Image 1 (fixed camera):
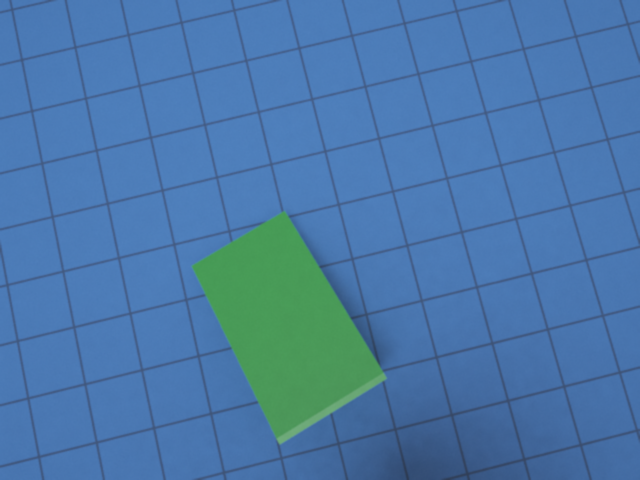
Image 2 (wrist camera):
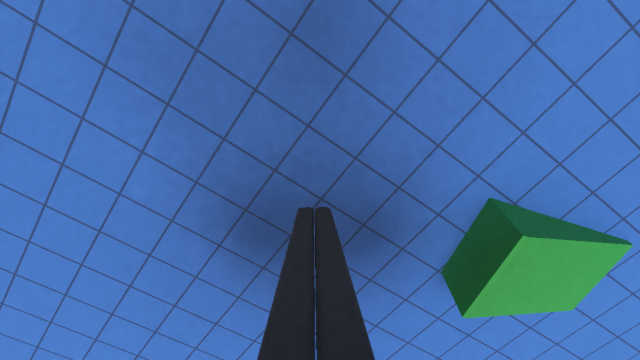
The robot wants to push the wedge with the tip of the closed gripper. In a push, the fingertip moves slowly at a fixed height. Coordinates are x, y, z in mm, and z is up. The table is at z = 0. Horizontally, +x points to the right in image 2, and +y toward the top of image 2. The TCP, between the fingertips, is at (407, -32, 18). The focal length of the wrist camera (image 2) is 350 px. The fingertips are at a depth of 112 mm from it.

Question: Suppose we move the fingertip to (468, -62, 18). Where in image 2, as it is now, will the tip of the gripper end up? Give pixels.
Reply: (484, 287)

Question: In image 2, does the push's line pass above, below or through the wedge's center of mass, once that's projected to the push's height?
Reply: Below it

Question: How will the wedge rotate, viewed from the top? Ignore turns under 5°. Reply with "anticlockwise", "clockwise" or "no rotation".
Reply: anticlockwise
